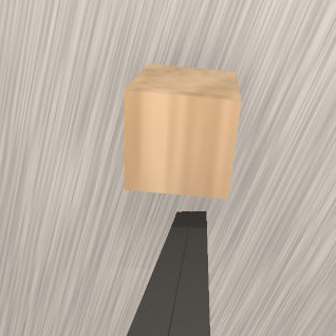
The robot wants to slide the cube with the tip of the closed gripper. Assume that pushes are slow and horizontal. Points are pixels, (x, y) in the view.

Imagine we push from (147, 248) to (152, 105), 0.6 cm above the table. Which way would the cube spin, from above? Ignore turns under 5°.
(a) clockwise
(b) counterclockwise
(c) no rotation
a
